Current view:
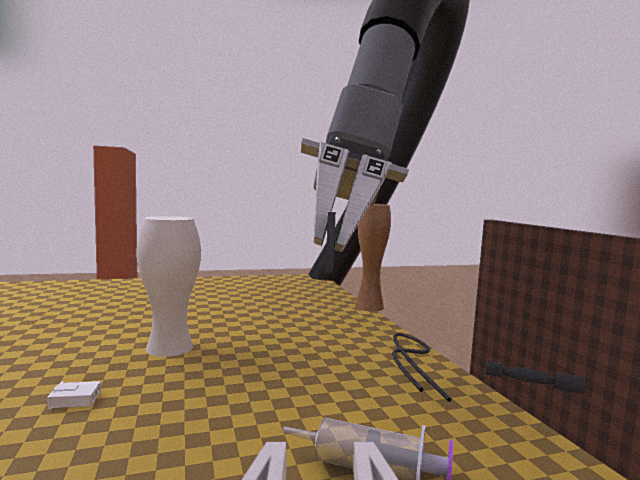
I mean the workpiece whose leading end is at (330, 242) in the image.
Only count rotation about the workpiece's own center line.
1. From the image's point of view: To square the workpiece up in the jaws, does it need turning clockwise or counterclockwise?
clockwise
